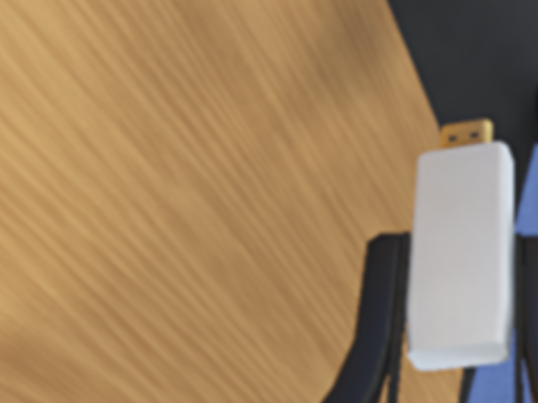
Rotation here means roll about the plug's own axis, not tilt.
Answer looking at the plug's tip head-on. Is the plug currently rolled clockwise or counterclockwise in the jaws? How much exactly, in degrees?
Clockwise, 14.1°
